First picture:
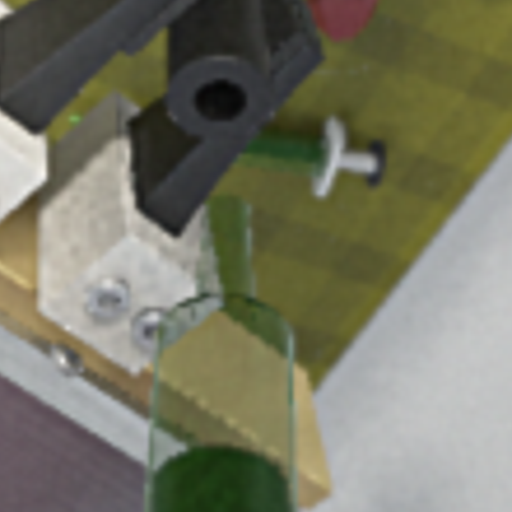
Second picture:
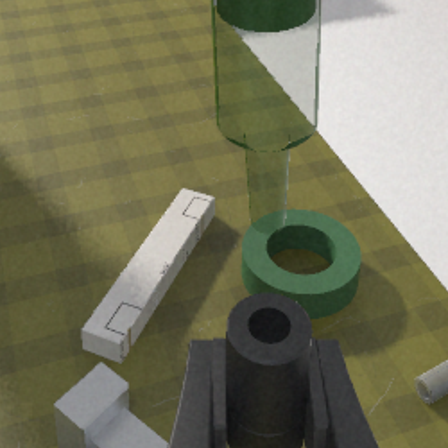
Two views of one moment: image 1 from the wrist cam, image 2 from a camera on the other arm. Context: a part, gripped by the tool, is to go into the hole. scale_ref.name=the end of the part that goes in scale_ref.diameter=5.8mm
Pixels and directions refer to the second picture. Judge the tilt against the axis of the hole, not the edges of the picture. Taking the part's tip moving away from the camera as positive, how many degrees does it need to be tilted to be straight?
-3°

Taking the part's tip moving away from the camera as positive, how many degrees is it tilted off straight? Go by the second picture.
3°

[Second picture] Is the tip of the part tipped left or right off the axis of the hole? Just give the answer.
Right

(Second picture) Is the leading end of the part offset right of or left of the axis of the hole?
Left

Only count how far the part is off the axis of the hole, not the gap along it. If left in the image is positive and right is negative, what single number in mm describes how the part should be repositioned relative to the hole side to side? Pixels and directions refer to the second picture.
-1 mm

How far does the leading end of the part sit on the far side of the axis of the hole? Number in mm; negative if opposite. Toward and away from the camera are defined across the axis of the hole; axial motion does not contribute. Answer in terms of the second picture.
+1

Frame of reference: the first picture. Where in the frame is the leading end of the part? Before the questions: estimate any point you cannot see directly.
(226, 210)

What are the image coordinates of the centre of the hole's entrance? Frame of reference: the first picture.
(220, 101)

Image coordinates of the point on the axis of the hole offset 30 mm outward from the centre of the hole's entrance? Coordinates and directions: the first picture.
(232, 295)

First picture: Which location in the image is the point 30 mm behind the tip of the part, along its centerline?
(221, 455)

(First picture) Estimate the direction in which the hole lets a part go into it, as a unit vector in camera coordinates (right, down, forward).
[0.03, -0.56, 0.82]

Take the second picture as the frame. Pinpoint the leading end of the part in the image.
(267, 220)

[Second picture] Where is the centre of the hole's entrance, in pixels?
(269, 325)

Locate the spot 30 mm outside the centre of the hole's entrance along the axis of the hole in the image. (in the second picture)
(276, 158)

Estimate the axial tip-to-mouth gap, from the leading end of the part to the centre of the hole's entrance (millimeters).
19 mm

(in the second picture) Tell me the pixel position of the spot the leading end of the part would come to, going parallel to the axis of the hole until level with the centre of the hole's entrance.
(263, 321)

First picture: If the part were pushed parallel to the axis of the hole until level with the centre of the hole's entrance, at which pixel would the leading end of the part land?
(219, 94)
